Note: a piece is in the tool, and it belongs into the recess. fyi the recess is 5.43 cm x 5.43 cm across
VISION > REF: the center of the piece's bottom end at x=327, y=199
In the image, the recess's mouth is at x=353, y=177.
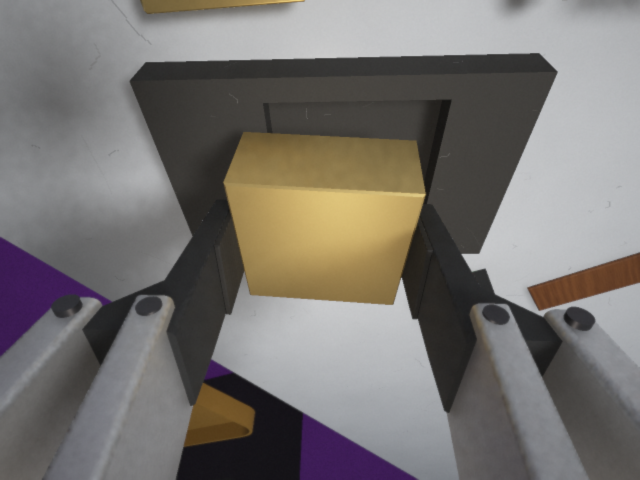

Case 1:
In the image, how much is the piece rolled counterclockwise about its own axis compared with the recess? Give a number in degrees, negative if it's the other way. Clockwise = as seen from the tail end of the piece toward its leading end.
-2
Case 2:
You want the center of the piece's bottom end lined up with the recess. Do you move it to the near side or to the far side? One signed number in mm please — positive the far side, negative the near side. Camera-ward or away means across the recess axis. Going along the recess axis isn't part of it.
-3
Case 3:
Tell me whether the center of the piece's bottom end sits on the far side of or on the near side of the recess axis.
far side
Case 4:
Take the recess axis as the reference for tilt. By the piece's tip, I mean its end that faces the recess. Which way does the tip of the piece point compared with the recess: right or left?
Right
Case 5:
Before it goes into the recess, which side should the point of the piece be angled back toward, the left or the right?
It should be angled back toward the left.
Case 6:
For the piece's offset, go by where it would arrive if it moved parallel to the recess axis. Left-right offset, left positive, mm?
9 mm
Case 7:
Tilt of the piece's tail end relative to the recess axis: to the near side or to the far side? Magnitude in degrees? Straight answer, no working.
far side, 1°
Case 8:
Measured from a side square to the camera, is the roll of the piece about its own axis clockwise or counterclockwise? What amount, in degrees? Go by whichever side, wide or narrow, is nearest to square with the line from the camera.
counterclockwise, 3°
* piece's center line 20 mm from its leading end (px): x=322, y=244
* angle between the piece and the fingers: 14°
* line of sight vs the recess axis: 37°
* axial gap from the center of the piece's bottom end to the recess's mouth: 8 mm
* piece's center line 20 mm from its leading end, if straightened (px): x=326, y=243
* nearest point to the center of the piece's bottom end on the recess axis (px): x=354, y=192
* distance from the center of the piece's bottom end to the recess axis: 9 mm
